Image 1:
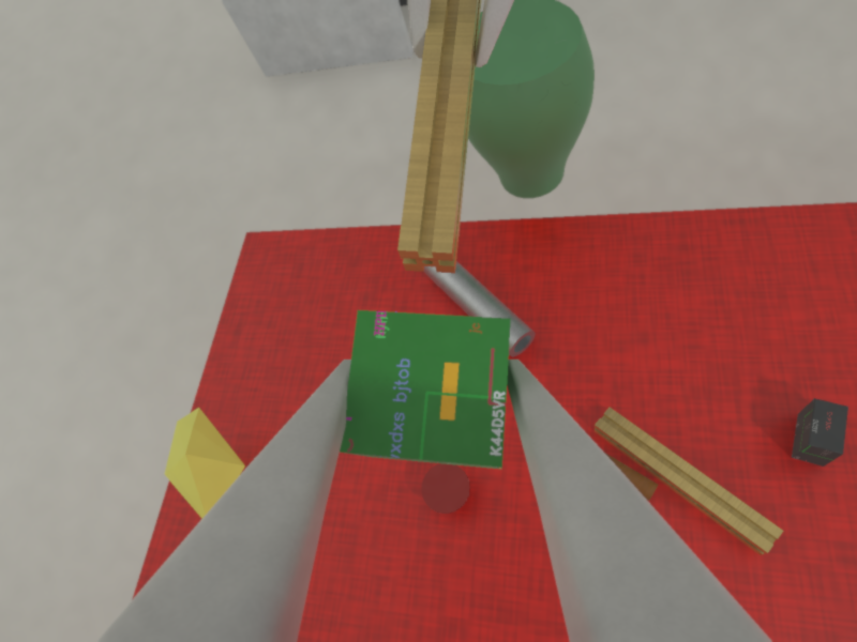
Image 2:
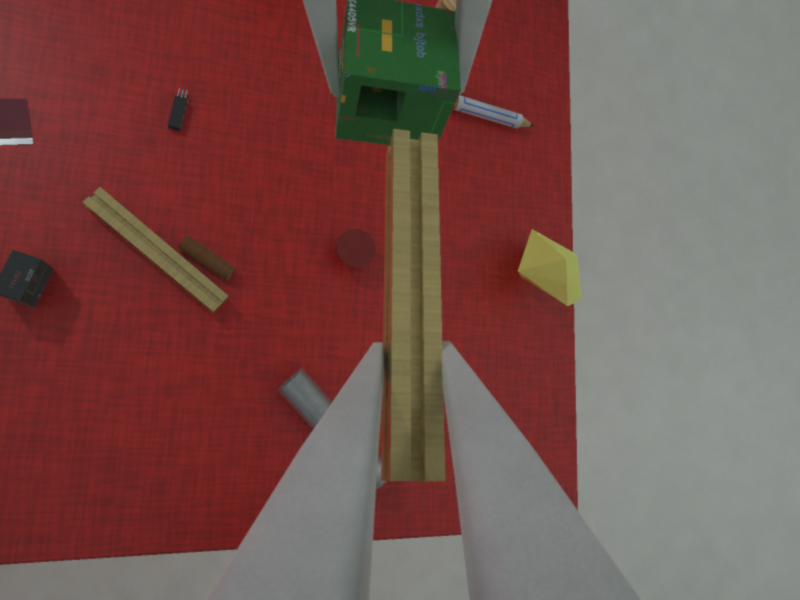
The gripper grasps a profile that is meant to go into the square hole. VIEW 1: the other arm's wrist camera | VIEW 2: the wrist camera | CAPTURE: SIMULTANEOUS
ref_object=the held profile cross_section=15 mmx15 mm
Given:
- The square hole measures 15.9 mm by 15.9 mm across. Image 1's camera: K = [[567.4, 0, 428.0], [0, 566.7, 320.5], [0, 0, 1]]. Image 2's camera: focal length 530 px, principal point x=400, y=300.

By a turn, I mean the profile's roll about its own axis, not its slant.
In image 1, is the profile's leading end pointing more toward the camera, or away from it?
toward
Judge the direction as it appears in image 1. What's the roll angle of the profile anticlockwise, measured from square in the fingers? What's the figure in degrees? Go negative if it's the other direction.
13
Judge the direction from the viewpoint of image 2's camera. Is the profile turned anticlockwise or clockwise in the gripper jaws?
clockwise
